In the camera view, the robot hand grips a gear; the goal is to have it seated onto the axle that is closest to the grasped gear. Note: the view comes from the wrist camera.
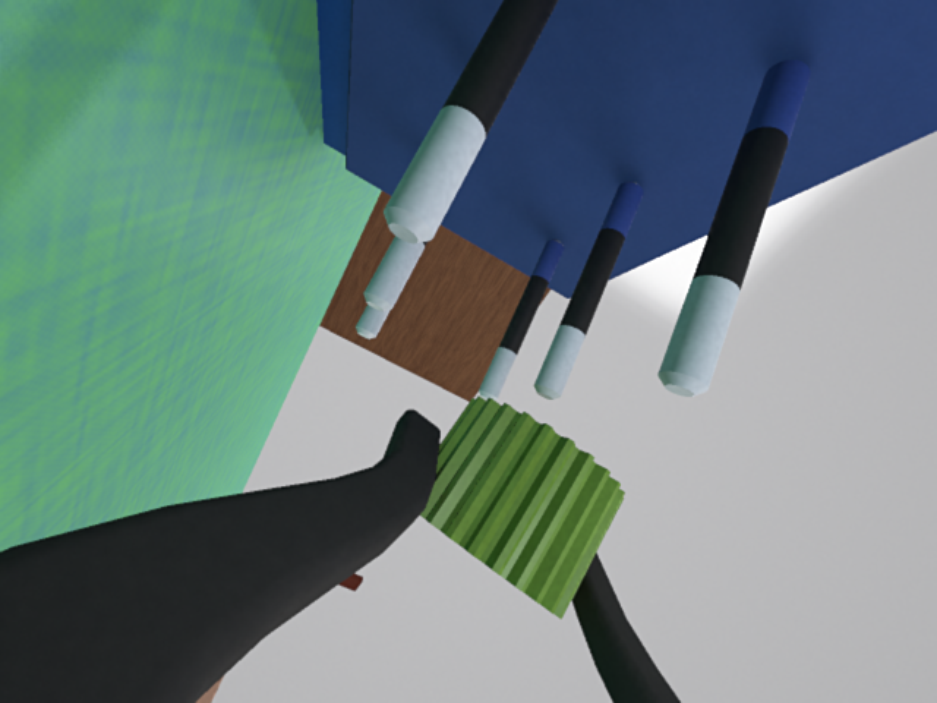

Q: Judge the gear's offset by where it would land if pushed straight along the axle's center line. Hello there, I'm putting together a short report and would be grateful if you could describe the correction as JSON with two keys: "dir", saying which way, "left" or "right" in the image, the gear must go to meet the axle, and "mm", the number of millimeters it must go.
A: {"dir": "left", "mm": 3.0}
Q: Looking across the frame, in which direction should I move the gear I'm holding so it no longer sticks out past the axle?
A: To the left.
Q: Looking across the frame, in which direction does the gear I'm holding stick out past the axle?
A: To the right.
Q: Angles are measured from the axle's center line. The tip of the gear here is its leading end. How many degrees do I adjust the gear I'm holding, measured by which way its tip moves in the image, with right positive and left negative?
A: -9°
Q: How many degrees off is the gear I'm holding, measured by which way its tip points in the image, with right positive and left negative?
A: 9°
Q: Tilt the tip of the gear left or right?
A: Left
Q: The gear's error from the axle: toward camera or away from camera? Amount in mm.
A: Toward camera, 2.9 mm.
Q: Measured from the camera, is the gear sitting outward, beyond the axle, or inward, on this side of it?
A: Inward
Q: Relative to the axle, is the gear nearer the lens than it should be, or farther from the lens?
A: Nearer
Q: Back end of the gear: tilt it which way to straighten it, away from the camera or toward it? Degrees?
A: Away from the camera, 8°
